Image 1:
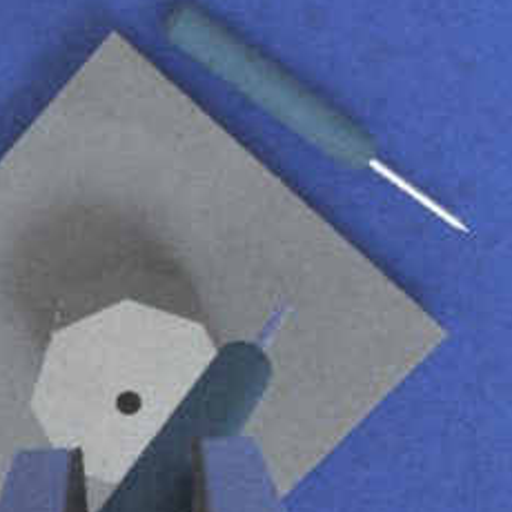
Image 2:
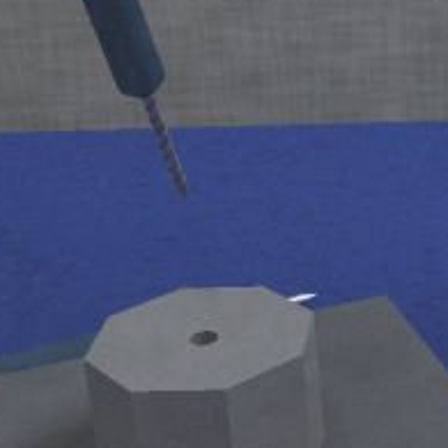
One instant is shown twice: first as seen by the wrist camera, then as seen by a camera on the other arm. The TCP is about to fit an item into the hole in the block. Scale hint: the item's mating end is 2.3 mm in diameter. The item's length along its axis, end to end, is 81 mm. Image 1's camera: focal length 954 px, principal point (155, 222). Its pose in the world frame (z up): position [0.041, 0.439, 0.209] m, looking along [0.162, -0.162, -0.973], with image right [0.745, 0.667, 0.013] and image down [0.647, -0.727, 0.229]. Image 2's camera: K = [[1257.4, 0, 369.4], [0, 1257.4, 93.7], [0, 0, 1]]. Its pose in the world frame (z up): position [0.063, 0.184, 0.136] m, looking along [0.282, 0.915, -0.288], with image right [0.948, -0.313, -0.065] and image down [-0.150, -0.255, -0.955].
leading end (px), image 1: (288, 300)
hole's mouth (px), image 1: (128, 403)
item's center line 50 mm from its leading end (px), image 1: (201, 430)
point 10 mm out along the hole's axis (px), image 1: (127, 425)
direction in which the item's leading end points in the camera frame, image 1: [0.35, -0.27, 0.90]
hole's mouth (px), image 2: (203, 338)
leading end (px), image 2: (187, 199)
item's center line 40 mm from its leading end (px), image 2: (124, 36)
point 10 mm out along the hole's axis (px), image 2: (197, 285)
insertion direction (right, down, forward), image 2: [0.07, 0.96, 0.29]
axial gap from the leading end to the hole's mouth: 11 mm
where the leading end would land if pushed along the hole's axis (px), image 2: (193, 251)
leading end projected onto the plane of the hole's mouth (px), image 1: (279, 282)
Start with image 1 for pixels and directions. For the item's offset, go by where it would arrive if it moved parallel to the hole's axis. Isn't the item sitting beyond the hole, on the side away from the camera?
No
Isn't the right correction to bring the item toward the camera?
No
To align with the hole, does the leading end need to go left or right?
left
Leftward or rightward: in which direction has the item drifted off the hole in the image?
Rightward
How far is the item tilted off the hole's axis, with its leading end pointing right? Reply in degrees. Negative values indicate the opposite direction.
21.7
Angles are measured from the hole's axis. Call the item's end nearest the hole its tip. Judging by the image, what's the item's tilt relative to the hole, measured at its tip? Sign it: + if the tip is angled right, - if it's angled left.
21.7°
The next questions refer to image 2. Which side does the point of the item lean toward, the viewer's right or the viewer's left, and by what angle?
The viewer's right, 11.1°
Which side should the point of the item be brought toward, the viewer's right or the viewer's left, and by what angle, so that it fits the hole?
The viewer's left, 11.1°
